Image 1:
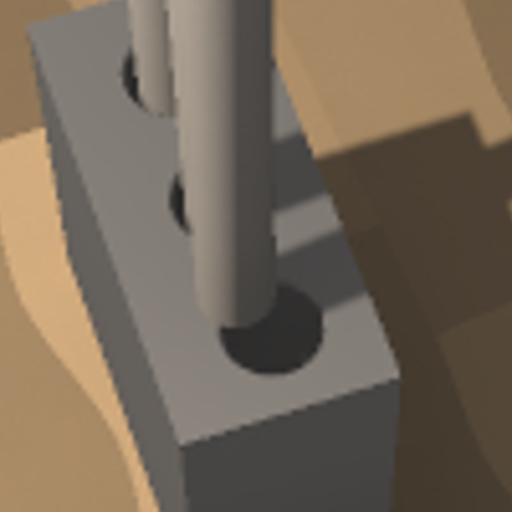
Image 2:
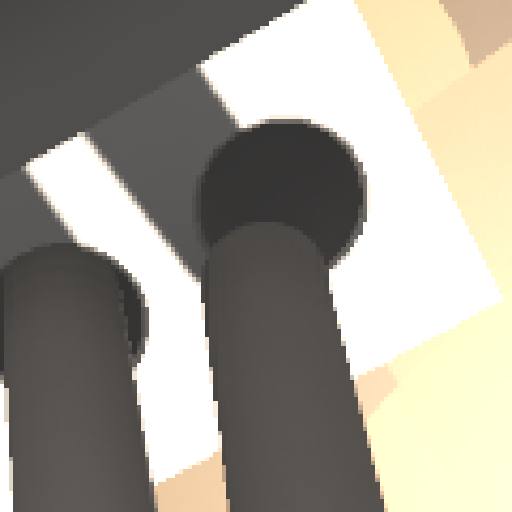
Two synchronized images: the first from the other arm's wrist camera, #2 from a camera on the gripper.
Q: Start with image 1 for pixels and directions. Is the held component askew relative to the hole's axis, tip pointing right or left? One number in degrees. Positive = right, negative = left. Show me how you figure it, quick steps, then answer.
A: Tip at x=235, y=297
50 mm back along its center line: x=226, y=43
If it were straight, that would be at x=223, y=58
The difference has a component of 3.0 px right
At about 8.69 px/mm, that's 3.0 / 8.69 = 0.3 mm
Its back end leans asin(0.3 / 50) = 0° that way
Answer: 0

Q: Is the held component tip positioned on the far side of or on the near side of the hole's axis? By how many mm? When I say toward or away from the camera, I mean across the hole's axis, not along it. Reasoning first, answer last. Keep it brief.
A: Image 1: tip at x=235, y=297, hole at x=272, y=326
Image 2: tip at x=262, y=278, hole at x=280, y=204
Let g be the gap along the axis, d the offset away from image 1's camera, and s the offset to the right in image 1
s ≈ -4.8 mm
In image 1 it looks 4.0 mm out along the axis: 0.51 g + 0.86 d + 0.01 s = 4.0
In image 2 it looks -3.5 mm across the axis (right is positive): -0.99 d + 0.14 s = -3.5
Solving: g = 3.1 mm, d = 2.9 mm
Answer: Far side, 2.9 mm

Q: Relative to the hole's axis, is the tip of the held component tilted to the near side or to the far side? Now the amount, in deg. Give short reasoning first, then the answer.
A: Tip at x=235, y=297
50 mm back along its center line: x=226, y=43
If it were straight, that would be at x=223, y=58
The difference has a component of 15.2 px to the far side
At about 7.48 px/mm, that's 15.2 / 7.48 = 2.0 mm
Its back end leans asin(2.0 / 50) = 2° that way, so its tip points to the near side
Answer: Near side, 2°
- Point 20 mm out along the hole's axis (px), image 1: x=270, y=243
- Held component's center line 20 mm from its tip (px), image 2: x=280, y=374
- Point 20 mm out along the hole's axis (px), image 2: x=311, y=294
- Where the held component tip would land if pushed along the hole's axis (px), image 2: x=258, y=265
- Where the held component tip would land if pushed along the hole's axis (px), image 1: x=236, y=309
